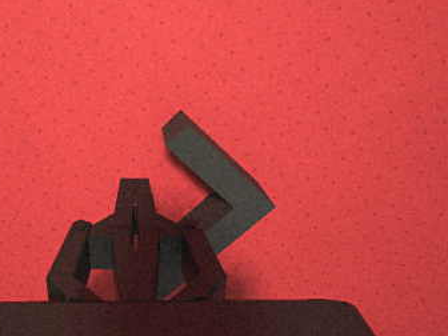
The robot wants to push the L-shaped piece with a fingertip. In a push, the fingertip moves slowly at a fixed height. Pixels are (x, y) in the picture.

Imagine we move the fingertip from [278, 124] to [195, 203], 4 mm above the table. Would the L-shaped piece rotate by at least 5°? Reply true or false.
false
